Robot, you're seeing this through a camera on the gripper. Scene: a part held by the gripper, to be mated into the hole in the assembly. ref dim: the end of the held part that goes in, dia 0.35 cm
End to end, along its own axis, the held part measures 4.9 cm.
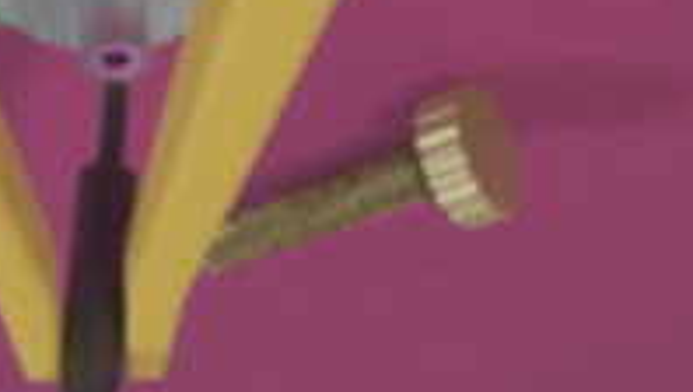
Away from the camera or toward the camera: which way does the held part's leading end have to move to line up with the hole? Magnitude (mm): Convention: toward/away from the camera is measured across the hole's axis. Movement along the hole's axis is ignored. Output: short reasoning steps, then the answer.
Tip at [116, 86], hole at [116, 59]
Gap along the axis ≈ 3.8 mm
Pushed straight in, it lands at [116, 62]
Its miss has a component of 2.4 px away from the camera
Scale that way ≈ 4.67 px/mm
Offset = 2.4 / 4.67 = 0.5 mm
Answer: toward, 0.5 mm

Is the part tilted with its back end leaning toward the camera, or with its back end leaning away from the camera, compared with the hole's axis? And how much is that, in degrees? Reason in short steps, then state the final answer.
If it were straight, the part would be seen about 54° from end-on
It's seen about 55° from end-on
Its back end leans 55 - 54 = 1° away from the camera, so its tip points toward the camera
Answer: away, 1°

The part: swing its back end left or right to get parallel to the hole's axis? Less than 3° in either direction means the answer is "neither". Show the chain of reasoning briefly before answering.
Tip at [116, 86]
30 mm back along its center line: [98, 289]
If it were straight, that would be at [121, 288]
The difference has a component of 23.2 px left
At about 8.07 px/mm, that's 23.2 / 8.07 = 2.9 mm
Its back end leans asin(2.9 / 30) = 6° that way, so its tip points right
Answer: right
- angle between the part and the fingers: 91°
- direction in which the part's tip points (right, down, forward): [0.08, -0.93, 0.37]
